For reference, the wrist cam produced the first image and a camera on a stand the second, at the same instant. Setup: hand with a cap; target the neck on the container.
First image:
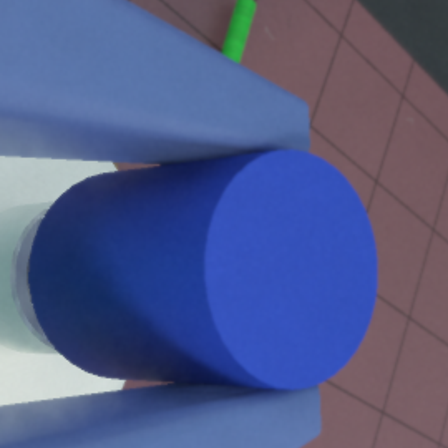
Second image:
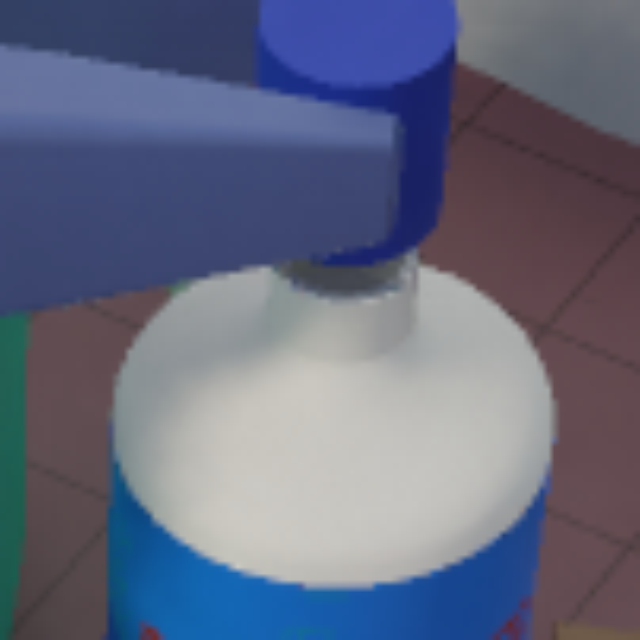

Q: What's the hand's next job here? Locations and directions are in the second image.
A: It's lined up and straight, so push it straight on.
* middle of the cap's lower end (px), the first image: [124, 275]
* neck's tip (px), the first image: [86, 276]
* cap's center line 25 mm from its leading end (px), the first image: [274, 270]
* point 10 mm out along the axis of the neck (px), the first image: [138, 274]
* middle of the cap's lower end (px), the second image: [345, 202]
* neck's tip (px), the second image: [345, 251]
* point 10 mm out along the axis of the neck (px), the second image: [350, 190]
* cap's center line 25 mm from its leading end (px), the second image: [356, 44]
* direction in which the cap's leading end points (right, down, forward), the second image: [0.03, 0.55, 0.83]
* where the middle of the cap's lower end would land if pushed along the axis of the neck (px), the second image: [342, 250]
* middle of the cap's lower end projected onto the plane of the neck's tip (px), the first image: [83, 276]
